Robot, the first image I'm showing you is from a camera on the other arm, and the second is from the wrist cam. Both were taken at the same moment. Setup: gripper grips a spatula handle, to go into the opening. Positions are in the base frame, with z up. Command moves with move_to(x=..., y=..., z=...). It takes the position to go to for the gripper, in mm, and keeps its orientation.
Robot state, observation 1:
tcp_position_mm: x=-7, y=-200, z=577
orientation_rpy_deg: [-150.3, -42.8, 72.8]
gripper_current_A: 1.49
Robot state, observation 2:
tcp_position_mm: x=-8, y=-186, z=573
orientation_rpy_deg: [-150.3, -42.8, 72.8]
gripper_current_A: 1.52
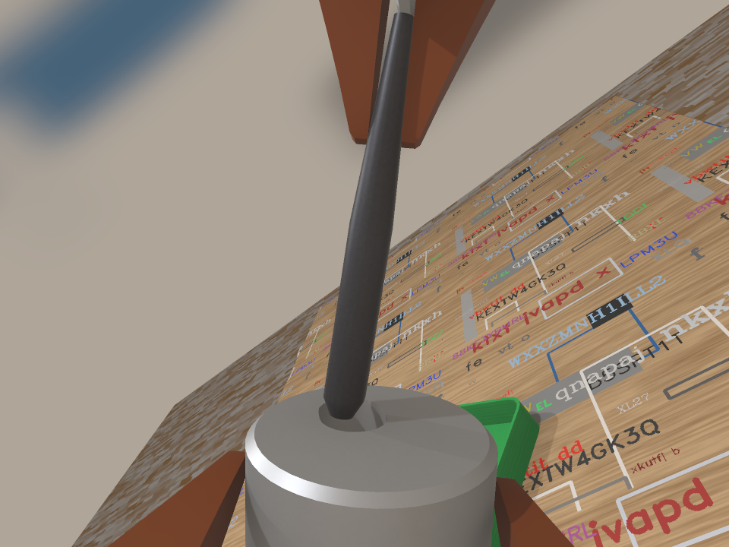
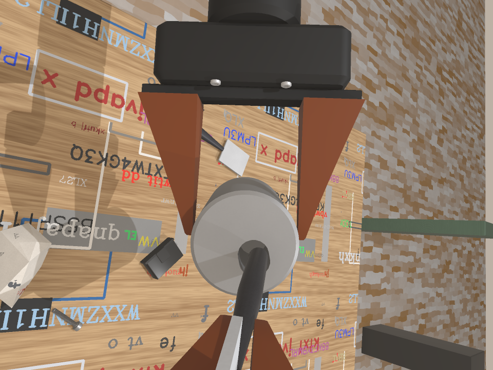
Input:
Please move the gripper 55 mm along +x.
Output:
move_to(x=47, y=-186, z=573)
